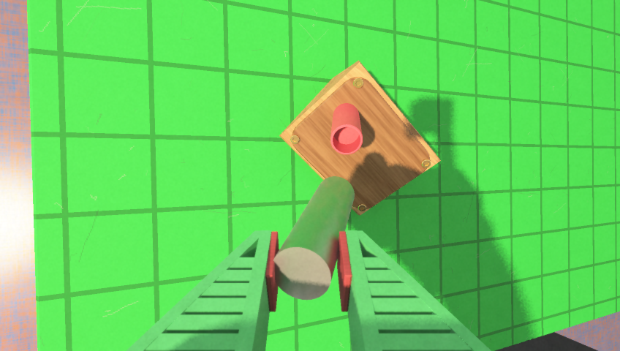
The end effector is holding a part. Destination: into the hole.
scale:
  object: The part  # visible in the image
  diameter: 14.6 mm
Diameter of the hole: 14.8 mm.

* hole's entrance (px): (346, 140)
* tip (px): (335, 194)
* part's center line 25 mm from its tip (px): (322, 223)
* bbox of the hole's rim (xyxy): [332, 127, 360, 152]
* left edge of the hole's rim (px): (332, 140)
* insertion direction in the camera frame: [0.10, -0.46, 0.88]
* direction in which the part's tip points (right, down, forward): [0.24, -0.32, 0.92]
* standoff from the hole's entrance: 53.5 mm
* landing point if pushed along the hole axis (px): (337, 144)
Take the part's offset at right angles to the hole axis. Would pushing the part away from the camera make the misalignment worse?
Yes
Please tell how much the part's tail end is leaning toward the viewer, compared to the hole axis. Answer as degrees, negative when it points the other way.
+8
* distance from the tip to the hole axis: 5.1 mm
